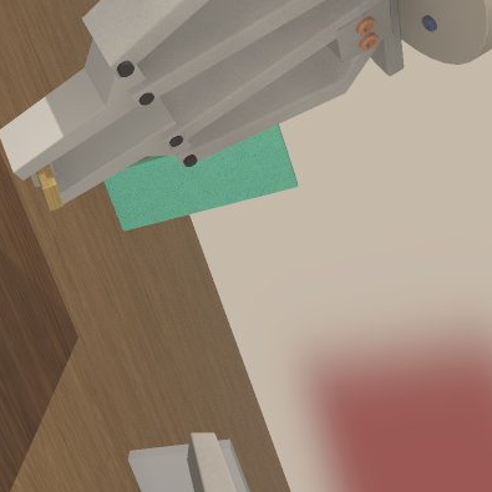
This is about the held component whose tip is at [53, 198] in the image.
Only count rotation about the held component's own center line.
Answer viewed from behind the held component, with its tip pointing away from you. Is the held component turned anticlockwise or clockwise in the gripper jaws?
anticlockwise
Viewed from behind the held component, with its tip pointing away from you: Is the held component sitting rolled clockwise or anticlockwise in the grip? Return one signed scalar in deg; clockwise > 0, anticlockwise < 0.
-20
